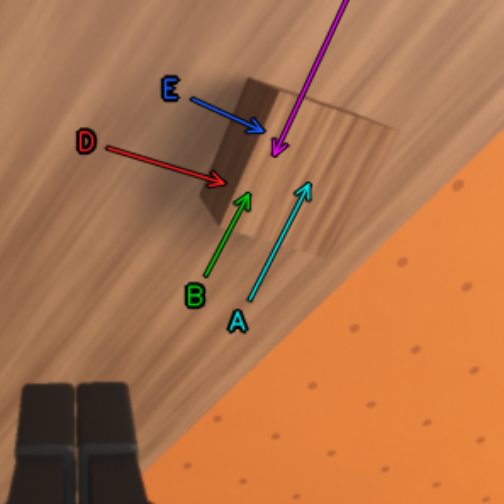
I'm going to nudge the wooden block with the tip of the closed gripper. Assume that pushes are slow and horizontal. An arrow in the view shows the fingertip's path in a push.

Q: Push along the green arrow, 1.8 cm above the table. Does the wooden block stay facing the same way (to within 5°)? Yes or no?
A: No
